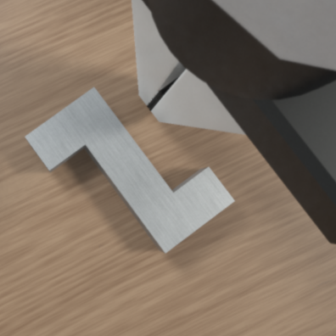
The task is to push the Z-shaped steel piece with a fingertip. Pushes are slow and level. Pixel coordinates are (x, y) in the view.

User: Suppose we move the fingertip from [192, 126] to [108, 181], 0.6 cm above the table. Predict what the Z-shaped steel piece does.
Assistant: It slides along with almost no turn.
